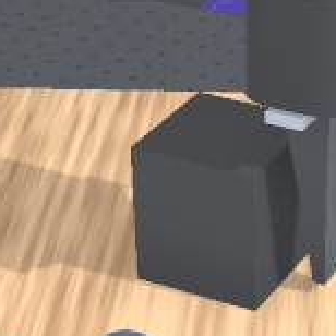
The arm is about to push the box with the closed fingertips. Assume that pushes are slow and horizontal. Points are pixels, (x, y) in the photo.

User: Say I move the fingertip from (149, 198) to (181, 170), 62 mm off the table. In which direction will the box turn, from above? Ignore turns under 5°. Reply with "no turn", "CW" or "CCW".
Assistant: CW
